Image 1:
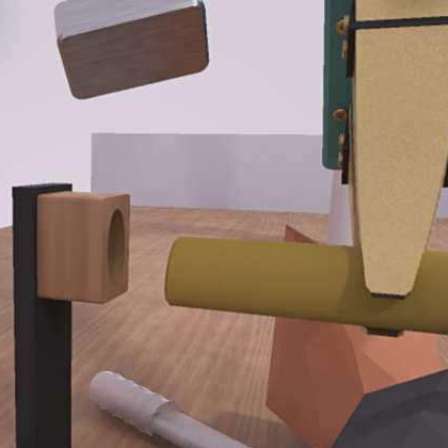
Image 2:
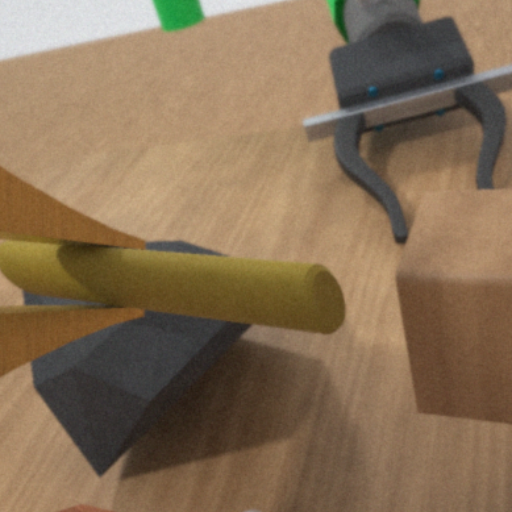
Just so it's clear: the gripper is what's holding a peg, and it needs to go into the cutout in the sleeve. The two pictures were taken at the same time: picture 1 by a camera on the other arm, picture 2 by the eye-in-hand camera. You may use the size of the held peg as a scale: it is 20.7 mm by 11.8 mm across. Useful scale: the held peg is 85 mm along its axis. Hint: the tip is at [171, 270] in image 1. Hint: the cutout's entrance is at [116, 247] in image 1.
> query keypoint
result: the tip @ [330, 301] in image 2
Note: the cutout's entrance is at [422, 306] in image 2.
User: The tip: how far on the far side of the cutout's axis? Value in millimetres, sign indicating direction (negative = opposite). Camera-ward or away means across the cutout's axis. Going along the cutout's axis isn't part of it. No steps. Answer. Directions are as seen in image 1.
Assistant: -4
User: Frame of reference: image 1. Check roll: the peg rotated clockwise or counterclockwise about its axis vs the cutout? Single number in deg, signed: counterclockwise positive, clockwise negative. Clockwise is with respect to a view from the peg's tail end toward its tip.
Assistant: -25.0
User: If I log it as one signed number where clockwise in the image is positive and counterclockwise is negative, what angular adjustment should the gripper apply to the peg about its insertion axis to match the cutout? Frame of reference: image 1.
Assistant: -25.0°
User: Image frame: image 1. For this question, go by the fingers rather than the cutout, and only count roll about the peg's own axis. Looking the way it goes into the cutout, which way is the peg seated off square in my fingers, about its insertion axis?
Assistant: Counterclockwise
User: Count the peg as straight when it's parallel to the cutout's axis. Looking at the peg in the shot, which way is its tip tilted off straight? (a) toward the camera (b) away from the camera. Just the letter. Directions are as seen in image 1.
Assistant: b
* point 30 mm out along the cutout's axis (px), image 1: [213, 255]
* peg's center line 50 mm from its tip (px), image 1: [355, 285]
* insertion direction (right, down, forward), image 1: [-0.92, -0.10, 0.37]
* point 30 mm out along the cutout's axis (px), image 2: [264, 298]
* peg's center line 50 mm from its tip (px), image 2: [131, 279]
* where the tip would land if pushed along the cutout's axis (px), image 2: [430, 305]
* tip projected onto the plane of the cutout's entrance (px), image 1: [109, 265]
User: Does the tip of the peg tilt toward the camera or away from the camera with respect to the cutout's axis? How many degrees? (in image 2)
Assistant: toward, 2.1°
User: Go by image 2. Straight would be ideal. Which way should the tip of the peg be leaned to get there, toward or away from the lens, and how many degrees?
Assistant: Away from the lens, 2.1°
